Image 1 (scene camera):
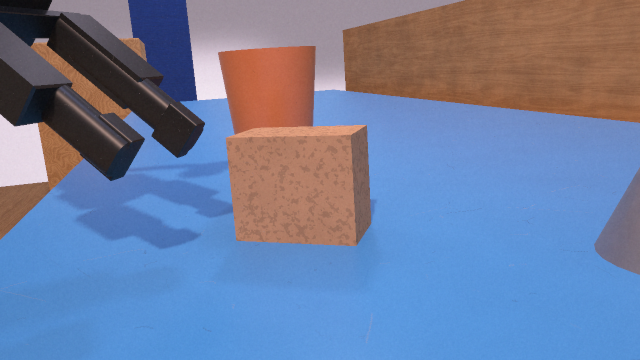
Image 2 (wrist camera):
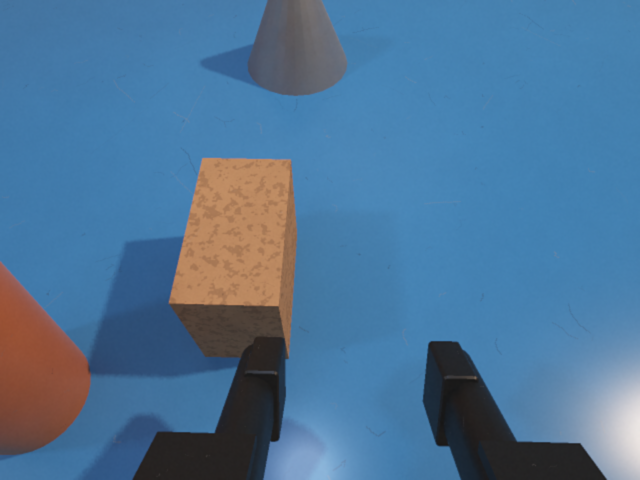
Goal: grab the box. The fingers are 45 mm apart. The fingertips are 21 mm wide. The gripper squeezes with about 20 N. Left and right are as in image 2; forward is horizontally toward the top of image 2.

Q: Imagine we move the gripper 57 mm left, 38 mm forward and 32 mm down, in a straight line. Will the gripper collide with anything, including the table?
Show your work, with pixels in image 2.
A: Path of the gripper's tip: [355, 370] to [213, 304]
Height above the table: 57 mm to 24 mm
After 30 mm, a finger hits the box at [222, 310].
Answer: Yes.
